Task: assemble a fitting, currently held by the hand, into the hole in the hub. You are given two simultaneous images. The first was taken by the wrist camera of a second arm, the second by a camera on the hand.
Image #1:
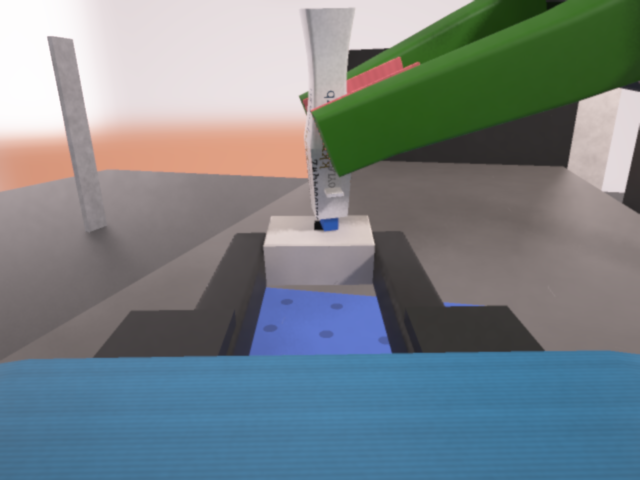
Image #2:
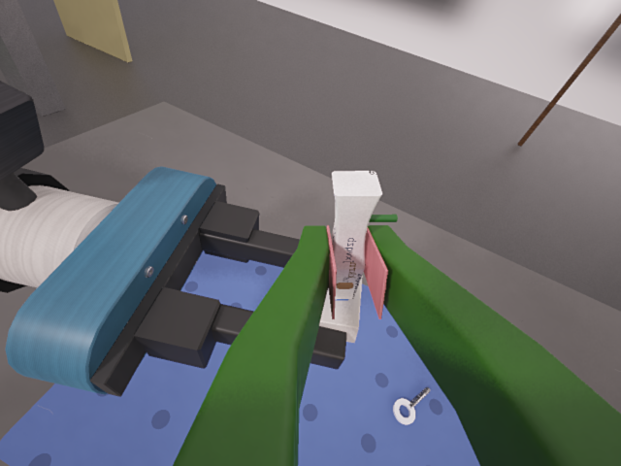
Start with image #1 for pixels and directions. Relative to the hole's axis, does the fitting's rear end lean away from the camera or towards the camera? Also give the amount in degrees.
1° towards

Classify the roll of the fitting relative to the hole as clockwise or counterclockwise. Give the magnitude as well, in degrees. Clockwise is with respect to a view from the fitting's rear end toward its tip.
11° counterclockwise

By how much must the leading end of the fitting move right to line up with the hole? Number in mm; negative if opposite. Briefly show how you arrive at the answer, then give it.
Tip at (329, 226), hole at (321, 225)
Gap along the axis ≈ 0.5 mm
Pushed straight in, it lands at (329, 227)
Its miss has a component of 7.3 px right
Scale that way ≈ 2.82 px/mm
Offset = 7.3 / 2.82 = 2.6 mm
Answer: -2.6

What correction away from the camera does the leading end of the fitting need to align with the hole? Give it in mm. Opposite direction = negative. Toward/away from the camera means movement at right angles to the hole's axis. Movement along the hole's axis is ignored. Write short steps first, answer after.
Image #1: tip at (329, 226), hole at (321, 225)
Image #2: tip at (340, 296), hole at (344, 292)
Let g be the gap along the axis, d the offset away from image #1's camera, and s the offset to the right in image #1
s ≈ 2.6 mm
In image #1 it looks -0.3 mm out along the axis: 0.89 g + 0.45 d = -0.3
In image #2 it looks -1.6 mm across the axis (right is positive): 1.0 d + 0.04 s = -1.6
Solving: g = 0.5 mm, d = -1.7 mm
Answer: 1.7
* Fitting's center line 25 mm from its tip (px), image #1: (328, 157)
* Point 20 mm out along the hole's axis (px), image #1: (321, 171)
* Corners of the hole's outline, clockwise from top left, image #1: (314, 220), (329, 220), (329, 230), (313, 230)
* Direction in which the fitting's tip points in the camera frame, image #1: [0.02, 0.88, 0.48]
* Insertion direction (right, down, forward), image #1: [0.01, 0.88, 0.47]
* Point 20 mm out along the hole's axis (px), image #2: (348, 268)
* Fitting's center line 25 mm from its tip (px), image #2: (344, 264)
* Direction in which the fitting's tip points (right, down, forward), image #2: [0.00, 0.70, 0.71]
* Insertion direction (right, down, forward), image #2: [-0.01, 0.69, 0.72]
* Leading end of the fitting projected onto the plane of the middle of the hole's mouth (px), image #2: (340, 296)

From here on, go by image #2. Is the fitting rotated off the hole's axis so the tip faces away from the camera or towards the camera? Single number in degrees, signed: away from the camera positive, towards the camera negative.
-1

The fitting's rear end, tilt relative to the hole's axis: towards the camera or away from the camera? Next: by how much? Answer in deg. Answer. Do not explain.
1° away
